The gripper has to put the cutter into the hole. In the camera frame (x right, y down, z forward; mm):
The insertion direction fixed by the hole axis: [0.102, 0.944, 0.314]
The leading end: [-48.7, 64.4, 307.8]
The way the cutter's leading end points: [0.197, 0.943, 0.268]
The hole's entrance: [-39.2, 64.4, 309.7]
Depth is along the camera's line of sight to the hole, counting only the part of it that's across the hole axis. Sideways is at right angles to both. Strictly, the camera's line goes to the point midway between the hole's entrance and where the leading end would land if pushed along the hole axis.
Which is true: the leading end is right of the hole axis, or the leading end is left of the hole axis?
Left
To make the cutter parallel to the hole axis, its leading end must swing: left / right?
Left
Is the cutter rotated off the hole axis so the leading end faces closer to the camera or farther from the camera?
Closer
